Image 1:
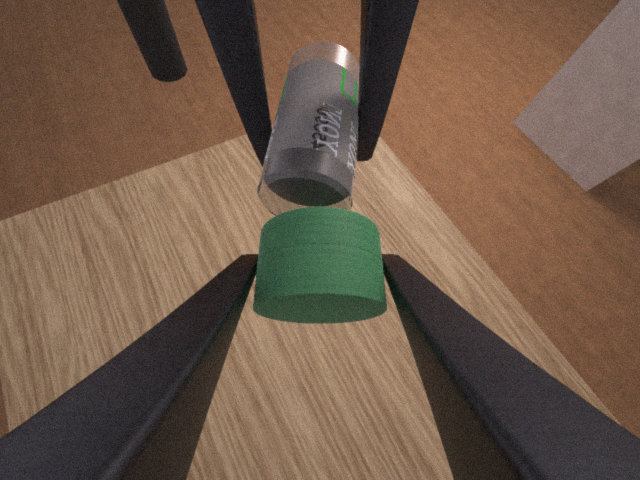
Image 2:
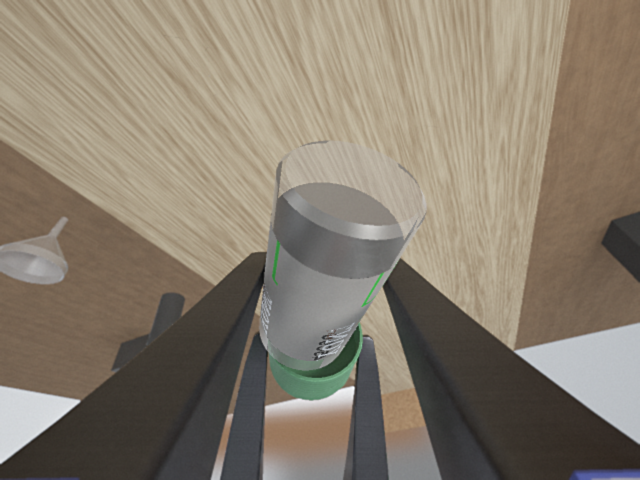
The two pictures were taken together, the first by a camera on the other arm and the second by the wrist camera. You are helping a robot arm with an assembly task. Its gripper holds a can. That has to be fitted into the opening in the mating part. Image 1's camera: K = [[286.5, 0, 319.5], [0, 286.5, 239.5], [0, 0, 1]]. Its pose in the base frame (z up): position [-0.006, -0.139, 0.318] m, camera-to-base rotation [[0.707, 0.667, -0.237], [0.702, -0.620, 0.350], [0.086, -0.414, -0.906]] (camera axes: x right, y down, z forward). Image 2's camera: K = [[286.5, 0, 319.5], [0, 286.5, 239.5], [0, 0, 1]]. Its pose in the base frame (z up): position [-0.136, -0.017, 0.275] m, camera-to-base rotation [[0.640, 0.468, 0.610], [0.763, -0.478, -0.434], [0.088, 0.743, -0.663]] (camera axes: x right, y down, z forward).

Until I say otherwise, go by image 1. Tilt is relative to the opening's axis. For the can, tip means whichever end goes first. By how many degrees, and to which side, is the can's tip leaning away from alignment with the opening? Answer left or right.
6 degrees, left

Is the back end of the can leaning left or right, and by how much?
Right, 6°

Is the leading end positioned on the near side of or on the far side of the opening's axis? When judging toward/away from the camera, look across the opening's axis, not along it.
Near side

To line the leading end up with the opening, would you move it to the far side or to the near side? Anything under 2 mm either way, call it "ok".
Far side

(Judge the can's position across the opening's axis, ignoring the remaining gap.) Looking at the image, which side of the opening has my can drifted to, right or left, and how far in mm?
Left, 6.5 mm

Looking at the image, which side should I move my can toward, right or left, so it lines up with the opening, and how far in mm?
Right, 6.5 mm

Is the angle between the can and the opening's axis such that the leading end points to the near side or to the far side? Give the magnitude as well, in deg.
0°

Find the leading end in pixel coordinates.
[304, 205]

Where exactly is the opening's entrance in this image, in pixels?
[319, 238]

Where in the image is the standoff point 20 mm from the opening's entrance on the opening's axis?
[319, 195]

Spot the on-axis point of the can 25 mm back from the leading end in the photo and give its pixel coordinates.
[311, 156]

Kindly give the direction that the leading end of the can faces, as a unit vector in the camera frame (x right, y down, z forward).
[-0.11, 0.89, -0.44]

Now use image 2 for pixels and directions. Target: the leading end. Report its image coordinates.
[303, 326]

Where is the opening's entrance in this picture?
[315, 330]

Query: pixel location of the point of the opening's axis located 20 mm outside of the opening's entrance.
[319, 309]

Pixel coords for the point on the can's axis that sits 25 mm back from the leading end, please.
[314, 295]

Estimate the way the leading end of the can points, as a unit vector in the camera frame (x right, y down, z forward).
[-0.20, 0.68, 0.71]

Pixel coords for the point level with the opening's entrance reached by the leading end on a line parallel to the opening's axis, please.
[302, 339]

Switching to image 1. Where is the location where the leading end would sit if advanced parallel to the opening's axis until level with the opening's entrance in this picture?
[303, 232]
